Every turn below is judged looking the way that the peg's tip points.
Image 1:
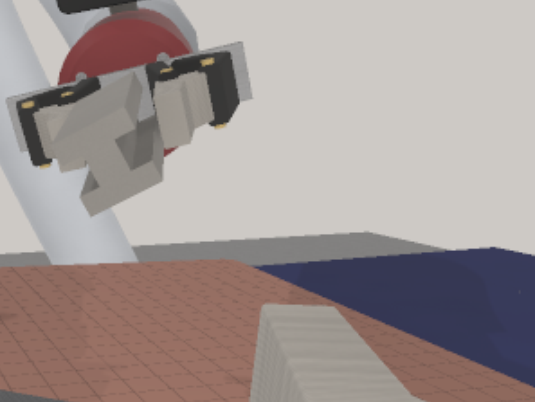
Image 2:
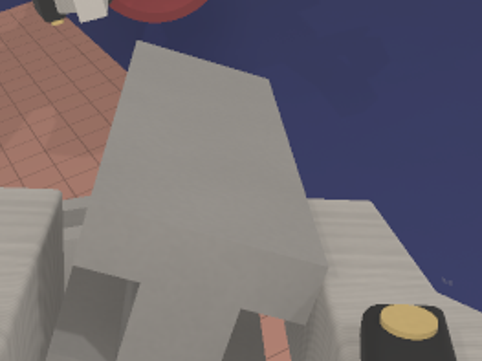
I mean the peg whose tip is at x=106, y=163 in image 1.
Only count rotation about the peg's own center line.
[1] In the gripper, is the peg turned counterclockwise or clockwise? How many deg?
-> clockwise, 14°
